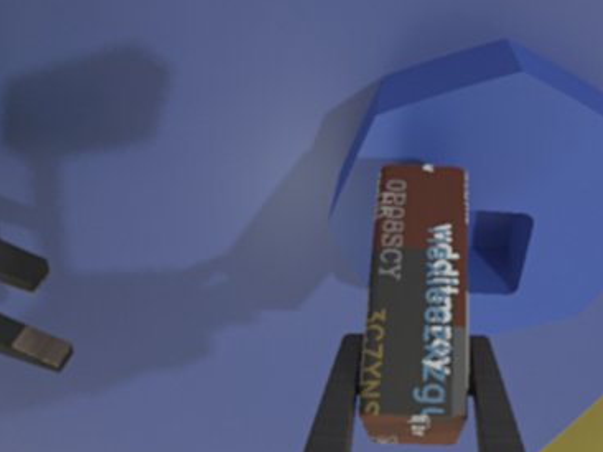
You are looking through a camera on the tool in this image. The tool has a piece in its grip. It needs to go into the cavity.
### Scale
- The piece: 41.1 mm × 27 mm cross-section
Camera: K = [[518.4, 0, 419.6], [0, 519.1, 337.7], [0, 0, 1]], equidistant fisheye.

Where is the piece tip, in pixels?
(422, 203)

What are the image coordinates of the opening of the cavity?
(490, 255)

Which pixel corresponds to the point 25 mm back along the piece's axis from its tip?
(419, 268)

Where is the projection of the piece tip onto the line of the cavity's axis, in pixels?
(493, 277)

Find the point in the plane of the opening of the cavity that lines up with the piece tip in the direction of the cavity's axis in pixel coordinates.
(422, 182)

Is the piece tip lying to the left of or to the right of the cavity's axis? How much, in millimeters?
22.9 mm left

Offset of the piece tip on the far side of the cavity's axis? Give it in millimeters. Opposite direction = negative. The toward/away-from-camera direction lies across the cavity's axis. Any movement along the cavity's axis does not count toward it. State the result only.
-36.8

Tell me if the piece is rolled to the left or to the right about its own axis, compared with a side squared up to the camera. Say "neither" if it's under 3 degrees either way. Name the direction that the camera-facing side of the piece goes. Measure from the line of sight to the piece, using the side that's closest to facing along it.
neither

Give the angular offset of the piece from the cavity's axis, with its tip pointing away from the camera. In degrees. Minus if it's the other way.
-18.4

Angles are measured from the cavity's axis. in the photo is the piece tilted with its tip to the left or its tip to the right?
right

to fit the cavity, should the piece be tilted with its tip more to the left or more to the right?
left
